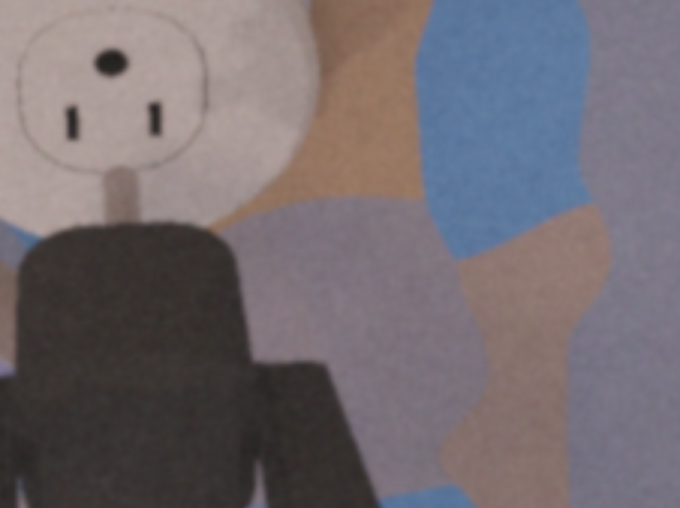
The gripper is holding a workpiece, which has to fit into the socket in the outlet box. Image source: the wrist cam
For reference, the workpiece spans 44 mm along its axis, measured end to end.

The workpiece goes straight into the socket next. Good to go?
Yes. It's lined up and straight, so guide it straight in.

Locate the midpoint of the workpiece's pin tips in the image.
(121, 209)

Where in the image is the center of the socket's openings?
(112, 94)

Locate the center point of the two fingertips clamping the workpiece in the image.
(133, 384)

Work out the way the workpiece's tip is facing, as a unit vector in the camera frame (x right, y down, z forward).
[-0.01, -0.62, 0.78]

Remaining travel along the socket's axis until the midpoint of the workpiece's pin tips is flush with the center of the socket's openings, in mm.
26.2 mm

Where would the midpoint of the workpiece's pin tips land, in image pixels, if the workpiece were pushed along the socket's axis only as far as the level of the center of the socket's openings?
(112, 96)

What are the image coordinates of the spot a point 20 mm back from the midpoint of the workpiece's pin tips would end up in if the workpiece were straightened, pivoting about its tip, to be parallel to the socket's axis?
(129, 315)
